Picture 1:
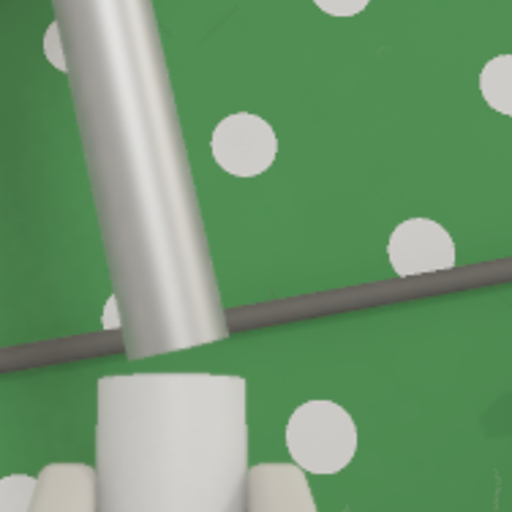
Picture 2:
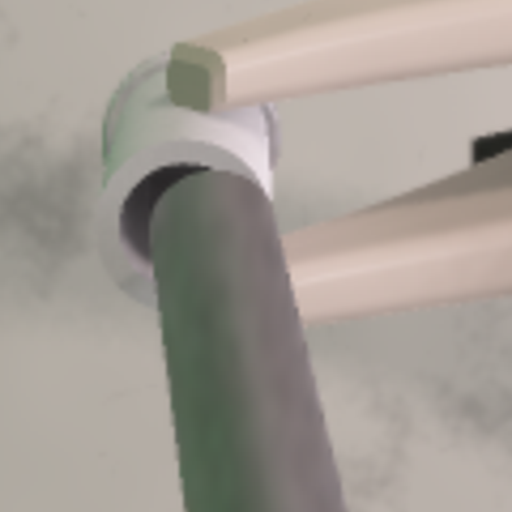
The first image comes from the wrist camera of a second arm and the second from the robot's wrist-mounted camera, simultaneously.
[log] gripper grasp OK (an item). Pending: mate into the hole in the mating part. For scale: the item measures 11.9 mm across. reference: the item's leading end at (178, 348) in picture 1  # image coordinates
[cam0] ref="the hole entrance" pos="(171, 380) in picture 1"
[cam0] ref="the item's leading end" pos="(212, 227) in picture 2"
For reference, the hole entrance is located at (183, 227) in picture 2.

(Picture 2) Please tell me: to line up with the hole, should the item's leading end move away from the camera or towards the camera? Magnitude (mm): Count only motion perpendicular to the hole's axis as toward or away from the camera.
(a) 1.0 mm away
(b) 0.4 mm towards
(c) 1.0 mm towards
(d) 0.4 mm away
a
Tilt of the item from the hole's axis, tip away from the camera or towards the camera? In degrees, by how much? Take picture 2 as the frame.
Towards, 12.5°
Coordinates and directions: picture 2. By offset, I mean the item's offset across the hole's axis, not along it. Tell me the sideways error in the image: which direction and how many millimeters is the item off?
Right, 2.7 mm
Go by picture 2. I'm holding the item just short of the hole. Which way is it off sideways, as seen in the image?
Right.
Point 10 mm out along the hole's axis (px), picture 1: (171, 292)
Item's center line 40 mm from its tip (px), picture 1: (105, 19)
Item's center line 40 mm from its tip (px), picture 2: (261, 488)
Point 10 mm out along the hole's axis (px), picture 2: (181, 258)
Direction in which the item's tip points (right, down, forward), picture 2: [-0.17, -0.28, 0.94]
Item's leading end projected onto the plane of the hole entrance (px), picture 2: (212, 217)
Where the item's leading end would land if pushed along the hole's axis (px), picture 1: (178, 378)
